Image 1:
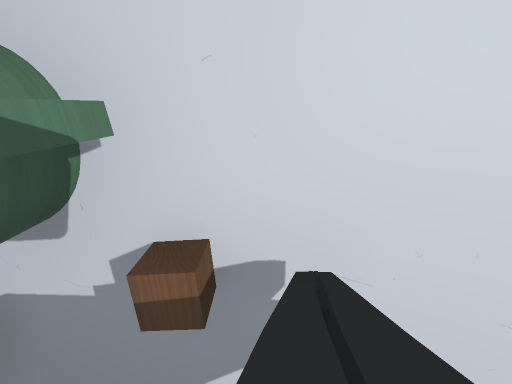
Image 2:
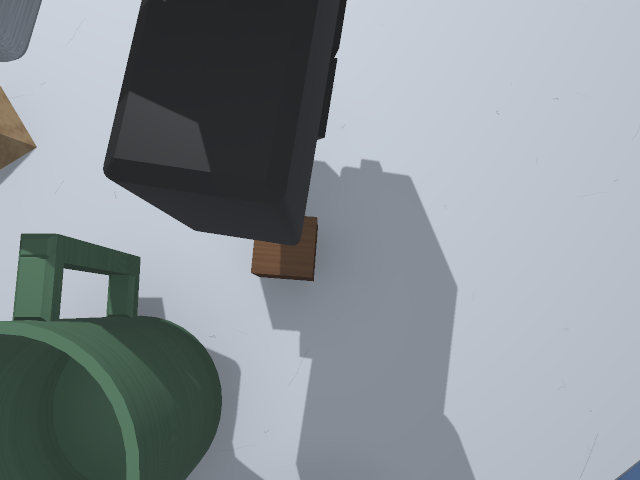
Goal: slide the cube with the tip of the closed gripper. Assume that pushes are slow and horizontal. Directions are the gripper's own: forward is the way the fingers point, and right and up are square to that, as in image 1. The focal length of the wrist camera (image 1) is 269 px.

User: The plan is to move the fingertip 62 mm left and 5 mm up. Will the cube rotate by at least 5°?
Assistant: Yes

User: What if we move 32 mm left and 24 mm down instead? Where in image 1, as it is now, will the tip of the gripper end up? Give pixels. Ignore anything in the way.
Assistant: [238, 328]

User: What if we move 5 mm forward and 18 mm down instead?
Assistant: [307, 312]

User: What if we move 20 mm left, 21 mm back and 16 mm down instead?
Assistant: [265, 355]

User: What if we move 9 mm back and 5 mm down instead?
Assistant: [314, 309]

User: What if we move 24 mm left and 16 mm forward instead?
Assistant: [257, 262]
